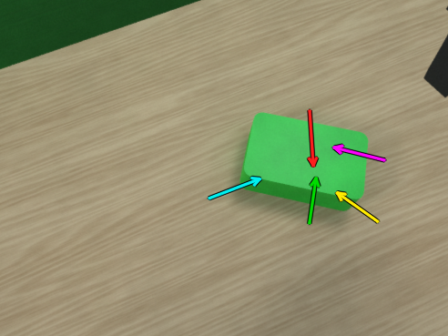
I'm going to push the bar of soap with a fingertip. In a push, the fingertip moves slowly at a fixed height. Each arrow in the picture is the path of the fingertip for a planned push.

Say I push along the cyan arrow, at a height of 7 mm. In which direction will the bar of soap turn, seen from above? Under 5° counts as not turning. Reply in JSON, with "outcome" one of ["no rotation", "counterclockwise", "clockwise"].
{"outcome": "no rotation"}
